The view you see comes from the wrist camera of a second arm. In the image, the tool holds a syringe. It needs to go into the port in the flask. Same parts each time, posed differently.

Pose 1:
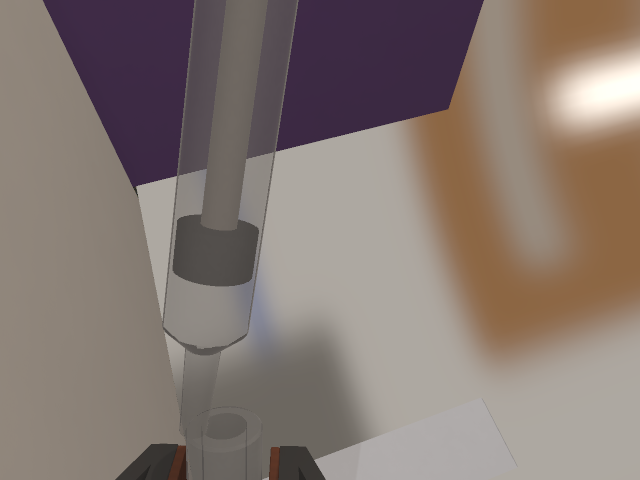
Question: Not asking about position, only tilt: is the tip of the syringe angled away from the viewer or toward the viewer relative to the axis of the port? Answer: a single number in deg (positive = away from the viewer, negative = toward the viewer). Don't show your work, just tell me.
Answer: 4
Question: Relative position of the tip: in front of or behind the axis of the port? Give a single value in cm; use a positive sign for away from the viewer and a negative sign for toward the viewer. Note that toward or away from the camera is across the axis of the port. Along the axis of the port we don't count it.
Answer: -0.4
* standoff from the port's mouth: 0.2 cm

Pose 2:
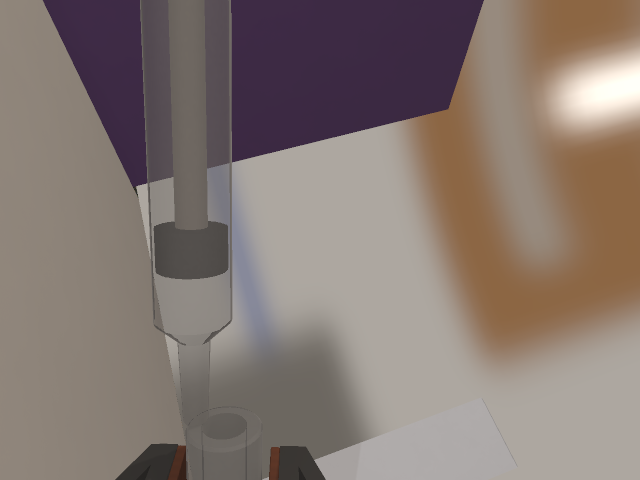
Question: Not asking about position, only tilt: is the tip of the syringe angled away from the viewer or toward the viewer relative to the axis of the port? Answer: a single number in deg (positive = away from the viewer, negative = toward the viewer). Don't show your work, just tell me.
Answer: 0
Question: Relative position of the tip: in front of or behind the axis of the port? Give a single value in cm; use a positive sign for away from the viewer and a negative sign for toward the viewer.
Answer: 0.2
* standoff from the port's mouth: 0.0 cm

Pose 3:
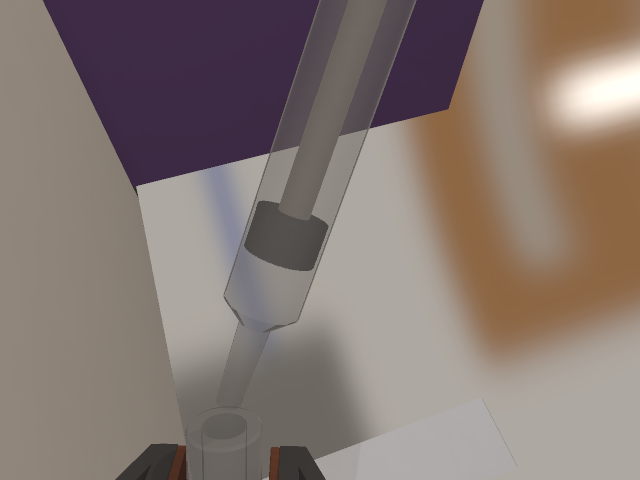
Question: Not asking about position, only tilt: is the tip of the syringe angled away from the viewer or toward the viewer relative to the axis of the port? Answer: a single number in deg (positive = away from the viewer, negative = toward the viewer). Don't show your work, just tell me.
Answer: 4
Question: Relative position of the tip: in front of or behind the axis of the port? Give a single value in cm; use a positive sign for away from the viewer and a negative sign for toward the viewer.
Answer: 0.0
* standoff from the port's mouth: 0.4 cm
